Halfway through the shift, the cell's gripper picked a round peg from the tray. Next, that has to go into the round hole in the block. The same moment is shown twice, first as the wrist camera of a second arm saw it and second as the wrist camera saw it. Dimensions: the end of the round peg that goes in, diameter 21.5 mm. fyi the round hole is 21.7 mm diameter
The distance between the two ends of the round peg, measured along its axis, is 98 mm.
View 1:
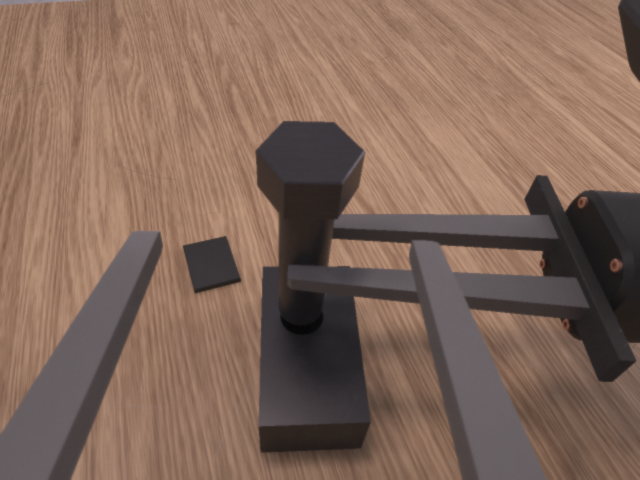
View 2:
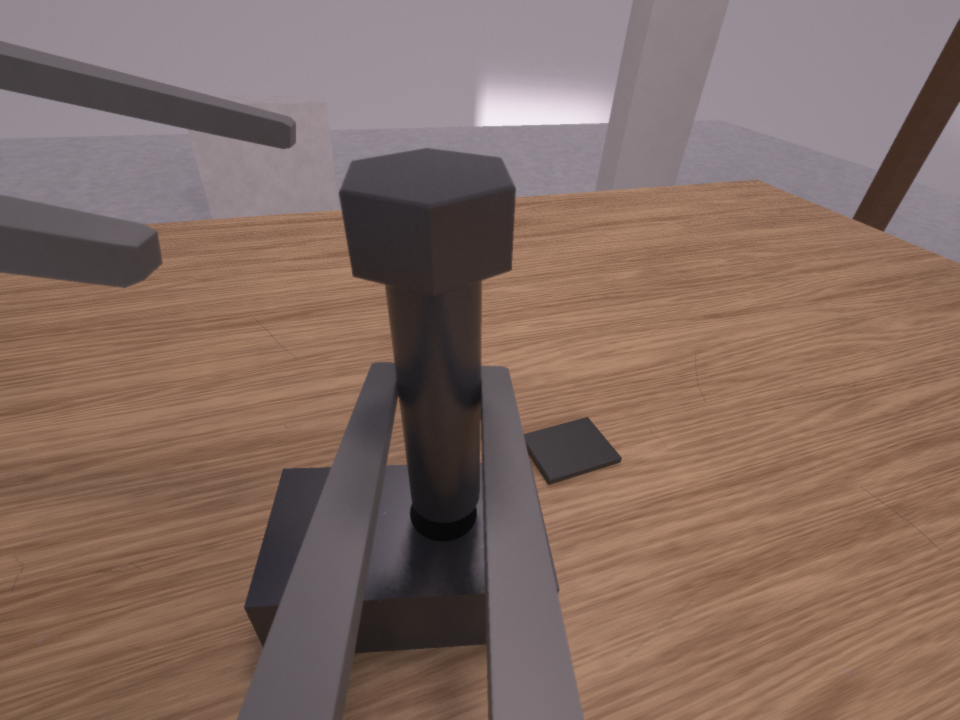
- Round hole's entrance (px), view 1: (301, 315)
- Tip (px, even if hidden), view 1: (300, 307)
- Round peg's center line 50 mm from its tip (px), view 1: (304, 242)
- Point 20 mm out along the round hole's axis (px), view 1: (303, 292)
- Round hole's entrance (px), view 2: (443, 511)
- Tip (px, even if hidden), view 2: (445, 495)
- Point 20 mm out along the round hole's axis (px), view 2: (444, 470)
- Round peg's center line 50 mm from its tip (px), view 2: (438, 370)
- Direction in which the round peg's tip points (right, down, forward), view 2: [0.00, 0.79, 0.62]
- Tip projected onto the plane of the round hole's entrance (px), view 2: (445, 509)
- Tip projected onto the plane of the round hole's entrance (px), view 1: (300, 315)

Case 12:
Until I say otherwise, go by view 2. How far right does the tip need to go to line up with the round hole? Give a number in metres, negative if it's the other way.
-0.0005

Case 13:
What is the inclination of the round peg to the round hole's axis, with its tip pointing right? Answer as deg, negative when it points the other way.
3

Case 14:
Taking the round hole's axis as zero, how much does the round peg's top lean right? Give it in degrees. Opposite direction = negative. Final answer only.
-3

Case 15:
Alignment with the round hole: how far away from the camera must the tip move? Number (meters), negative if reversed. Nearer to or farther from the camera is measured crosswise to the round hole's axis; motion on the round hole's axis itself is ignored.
-0.0009

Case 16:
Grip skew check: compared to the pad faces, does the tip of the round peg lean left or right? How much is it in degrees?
Right, 3 deg
